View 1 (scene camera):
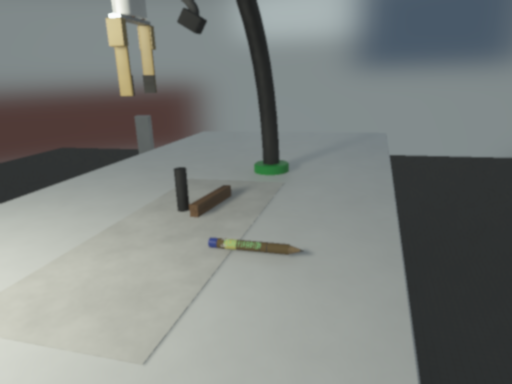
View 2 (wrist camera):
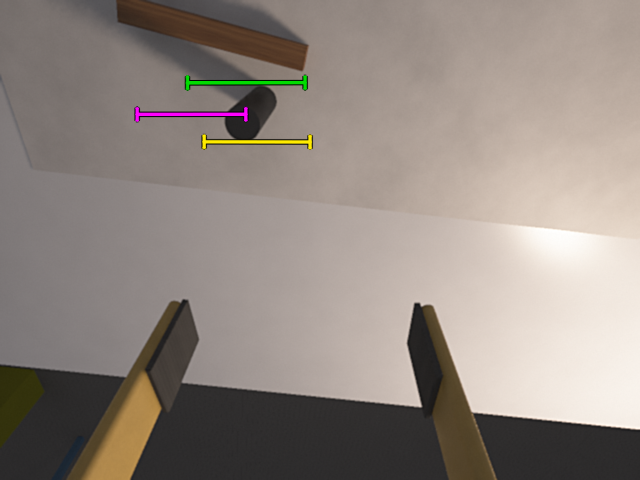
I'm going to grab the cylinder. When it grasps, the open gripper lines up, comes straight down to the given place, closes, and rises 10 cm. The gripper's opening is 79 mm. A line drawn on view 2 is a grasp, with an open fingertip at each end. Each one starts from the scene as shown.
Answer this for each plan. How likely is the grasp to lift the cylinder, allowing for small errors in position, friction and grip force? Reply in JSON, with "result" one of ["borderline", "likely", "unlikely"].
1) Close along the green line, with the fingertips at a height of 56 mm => {"result": "unlikely"}
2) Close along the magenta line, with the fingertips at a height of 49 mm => {"result": "unlikely"}
